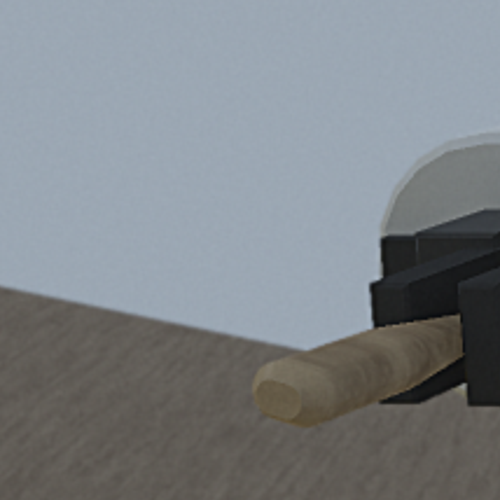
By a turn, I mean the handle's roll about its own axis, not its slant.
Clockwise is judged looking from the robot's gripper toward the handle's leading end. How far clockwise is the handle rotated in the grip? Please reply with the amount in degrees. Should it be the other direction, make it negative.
-14

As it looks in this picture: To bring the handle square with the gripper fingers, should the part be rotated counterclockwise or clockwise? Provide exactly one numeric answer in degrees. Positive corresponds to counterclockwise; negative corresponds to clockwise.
14
